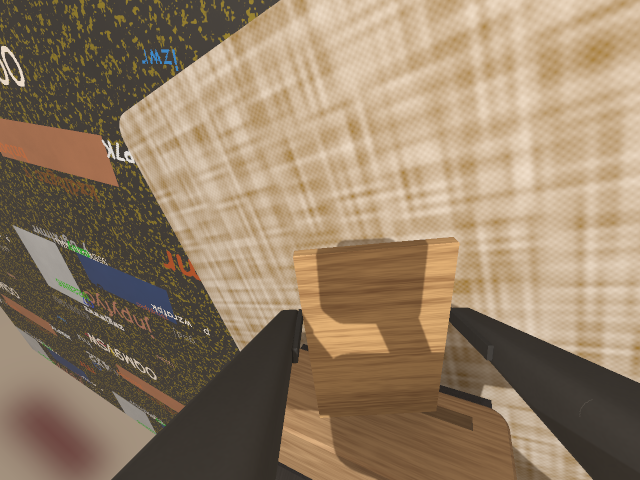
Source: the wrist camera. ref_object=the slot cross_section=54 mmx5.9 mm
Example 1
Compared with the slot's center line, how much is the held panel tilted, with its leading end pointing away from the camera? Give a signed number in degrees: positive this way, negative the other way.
0

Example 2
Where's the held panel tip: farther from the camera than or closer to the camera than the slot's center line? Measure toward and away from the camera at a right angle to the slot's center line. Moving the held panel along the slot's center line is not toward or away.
Closer

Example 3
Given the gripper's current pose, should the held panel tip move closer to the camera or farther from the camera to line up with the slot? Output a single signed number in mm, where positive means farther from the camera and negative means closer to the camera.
7

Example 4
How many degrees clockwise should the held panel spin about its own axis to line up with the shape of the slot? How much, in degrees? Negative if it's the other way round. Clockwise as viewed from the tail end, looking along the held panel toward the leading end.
24

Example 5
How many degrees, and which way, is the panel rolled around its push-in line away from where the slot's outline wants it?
24° counterclockwise.

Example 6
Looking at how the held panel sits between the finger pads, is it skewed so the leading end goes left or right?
Right
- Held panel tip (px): (376, 410)
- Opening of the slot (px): (407, 401)
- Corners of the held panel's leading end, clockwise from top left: (319, 408), (432, 402), (436, 411), (319, 418)
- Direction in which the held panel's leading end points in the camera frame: [0.10, 0.90, 0.43]
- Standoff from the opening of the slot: 0 mm
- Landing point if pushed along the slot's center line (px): (376, 410)
